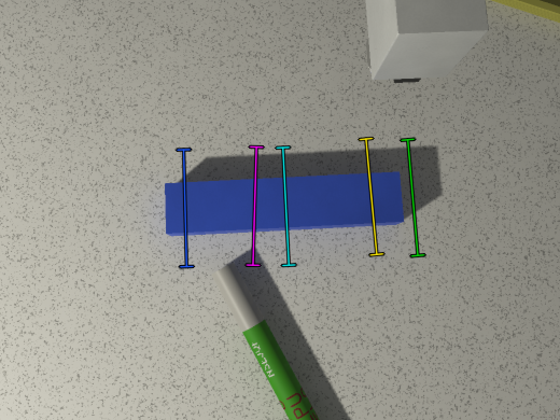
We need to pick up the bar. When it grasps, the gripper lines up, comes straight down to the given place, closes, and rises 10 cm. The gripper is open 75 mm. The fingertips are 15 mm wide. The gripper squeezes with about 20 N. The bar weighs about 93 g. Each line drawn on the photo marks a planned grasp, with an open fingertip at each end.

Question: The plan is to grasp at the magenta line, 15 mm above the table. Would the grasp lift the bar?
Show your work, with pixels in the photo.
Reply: Open fingertips: [253, 265] and [256, 147]
Way in: clear.
The fingers overlap it by 8 mm from their tips.
Width at the pads: 32 mm
Once gripped, the pads press on it about 5° from head-on.
Weight: about 93 g
Center of mass: [283, 204], 18 mm horizontally from the middle of where it's gripped
The pads can hold that.
Answer: Yes.
